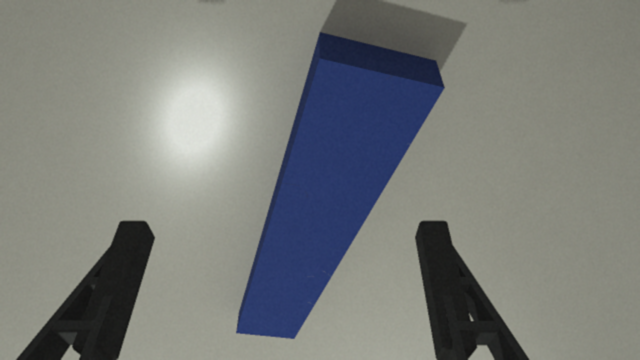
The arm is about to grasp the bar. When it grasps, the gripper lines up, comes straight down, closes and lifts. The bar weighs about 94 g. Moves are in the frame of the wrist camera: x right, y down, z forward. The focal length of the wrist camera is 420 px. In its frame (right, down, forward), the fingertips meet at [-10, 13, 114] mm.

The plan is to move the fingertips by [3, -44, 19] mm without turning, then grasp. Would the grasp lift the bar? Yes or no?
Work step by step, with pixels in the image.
Open fingertips: [185, 83] and [412, 83]
Their height above the table: 3 mm
Way in: a finger hits the bar at [422, 94].
Answer: No

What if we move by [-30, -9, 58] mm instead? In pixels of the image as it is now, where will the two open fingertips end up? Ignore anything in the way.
[136, 190] and [311, 190]

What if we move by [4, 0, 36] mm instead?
[203, 217] and [404, 217]

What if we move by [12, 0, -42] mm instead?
[120, 257] and [541, 257]

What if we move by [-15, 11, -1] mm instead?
[93, 268] and [360, 268]

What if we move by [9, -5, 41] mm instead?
[219, 202] and [415, 202]

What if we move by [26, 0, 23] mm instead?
[258, 220] and [478, 220]
